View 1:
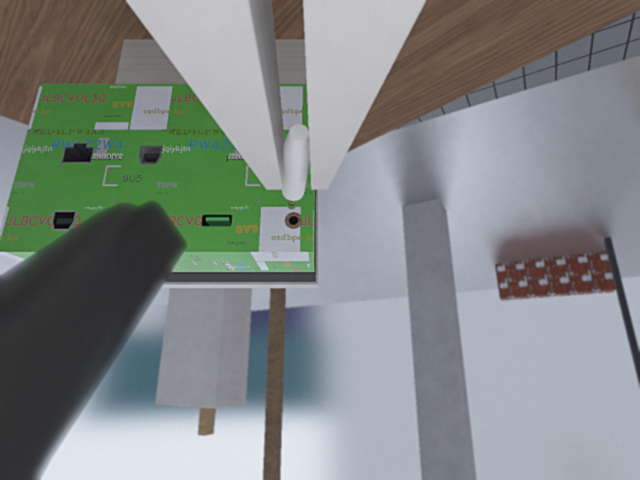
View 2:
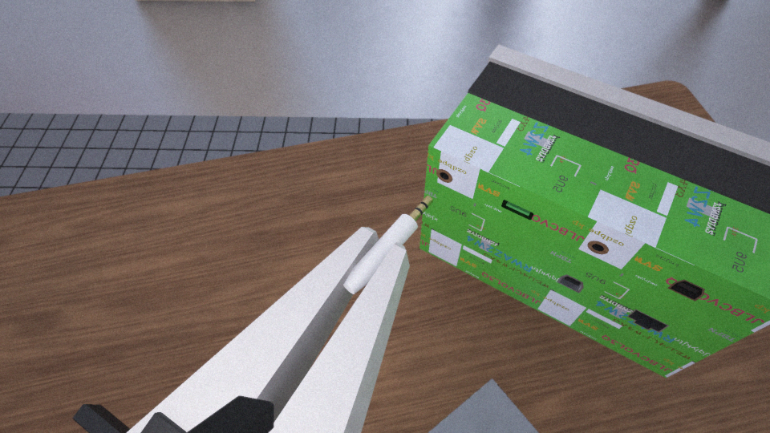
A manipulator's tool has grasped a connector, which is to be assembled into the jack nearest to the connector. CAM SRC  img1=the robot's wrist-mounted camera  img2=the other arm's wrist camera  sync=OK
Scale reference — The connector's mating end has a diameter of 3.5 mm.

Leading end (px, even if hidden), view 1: (291, 205)
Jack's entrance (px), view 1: (293, 220)
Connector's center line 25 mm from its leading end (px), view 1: (294, 176)
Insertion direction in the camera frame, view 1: [0.00, 0.31, 0.95]
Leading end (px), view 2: (430, 198)
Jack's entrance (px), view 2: (444, 175)
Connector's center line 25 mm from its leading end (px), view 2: (392, 240)
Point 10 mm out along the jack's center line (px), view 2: (432, 192)
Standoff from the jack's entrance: 0.0117 m
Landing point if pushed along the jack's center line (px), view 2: (444, 178)
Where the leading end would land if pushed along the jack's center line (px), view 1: (293, 216)
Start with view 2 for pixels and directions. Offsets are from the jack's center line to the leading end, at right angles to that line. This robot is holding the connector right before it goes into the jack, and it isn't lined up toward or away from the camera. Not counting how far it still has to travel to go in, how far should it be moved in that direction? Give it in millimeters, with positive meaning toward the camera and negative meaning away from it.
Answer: +1.5 mm
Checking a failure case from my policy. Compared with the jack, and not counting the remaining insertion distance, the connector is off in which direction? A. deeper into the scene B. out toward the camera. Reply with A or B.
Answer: A
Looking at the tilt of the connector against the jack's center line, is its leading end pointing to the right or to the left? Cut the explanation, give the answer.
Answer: Right
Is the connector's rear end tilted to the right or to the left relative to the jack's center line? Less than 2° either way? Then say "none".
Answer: Left
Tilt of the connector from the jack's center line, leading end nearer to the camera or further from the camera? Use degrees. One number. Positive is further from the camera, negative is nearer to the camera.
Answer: -2
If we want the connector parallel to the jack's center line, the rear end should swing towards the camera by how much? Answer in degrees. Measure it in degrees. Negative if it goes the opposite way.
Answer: 2
